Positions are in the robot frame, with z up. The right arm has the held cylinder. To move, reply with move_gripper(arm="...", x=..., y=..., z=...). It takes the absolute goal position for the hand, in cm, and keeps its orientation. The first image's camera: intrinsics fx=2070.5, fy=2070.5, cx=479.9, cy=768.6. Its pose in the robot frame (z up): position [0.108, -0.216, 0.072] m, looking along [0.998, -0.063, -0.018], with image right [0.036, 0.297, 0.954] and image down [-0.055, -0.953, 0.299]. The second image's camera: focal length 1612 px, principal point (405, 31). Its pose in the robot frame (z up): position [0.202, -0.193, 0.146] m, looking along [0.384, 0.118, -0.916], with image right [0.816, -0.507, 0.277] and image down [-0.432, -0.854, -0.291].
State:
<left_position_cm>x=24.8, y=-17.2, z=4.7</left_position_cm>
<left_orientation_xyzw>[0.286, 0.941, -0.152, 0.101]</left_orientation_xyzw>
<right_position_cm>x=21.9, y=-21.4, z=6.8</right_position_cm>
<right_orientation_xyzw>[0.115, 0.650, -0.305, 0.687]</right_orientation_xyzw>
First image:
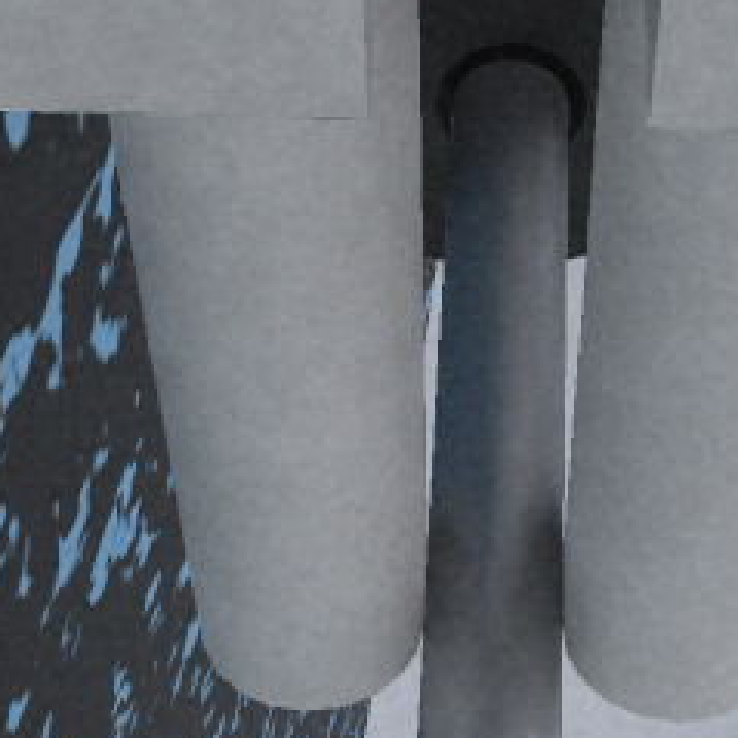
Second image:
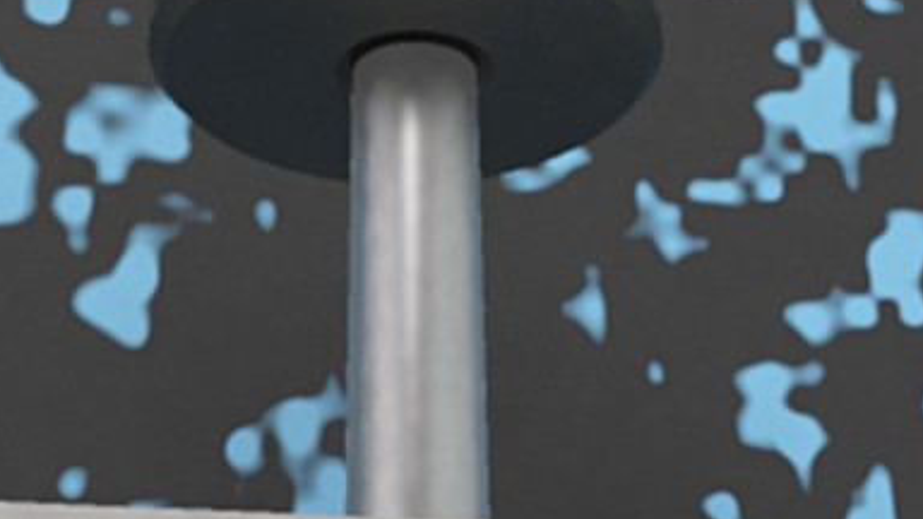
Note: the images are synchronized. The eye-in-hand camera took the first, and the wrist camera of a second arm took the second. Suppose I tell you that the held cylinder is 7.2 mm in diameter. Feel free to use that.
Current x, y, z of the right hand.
x=21.9, y=-21.4, z=6.8

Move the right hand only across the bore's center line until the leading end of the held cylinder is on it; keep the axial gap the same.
move_gripper(arm="right", x=21.9, y=-21.4, z=6.8)

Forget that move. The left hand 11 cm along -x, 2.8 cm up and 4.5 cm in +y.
move_gripper(arm="left", x=13.8, y=-12.7, z=7.5)
